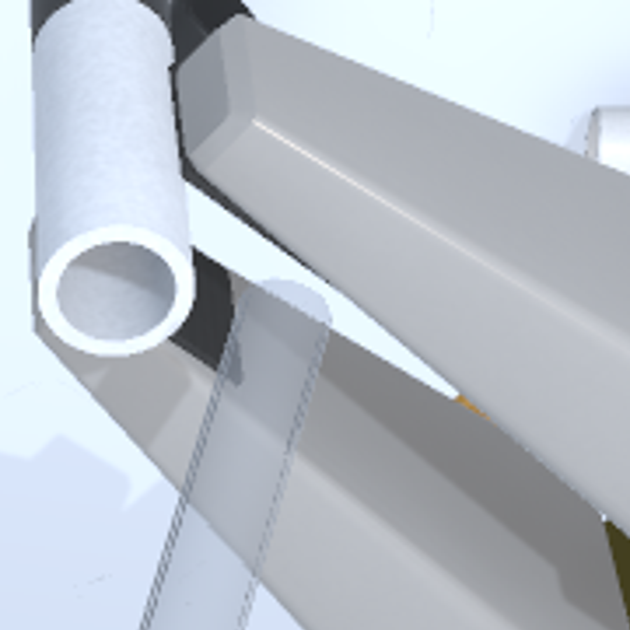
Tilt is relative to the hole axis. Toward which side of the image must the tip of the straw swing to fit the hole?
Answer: Left
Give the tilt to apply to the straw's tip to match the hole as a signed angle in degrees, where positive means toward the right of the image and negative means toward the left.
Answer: -17°
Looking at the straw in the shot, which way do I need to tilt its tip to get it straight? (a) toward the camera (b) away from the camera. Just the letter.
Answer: b
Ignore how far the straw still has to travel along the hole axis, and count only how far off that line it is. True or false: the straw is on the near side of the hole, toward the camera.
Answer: True
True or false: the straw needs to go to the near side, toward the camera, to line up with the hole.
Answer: False
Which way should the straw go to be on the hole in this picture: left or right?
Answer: left
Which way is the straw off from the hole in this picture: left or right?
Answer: right
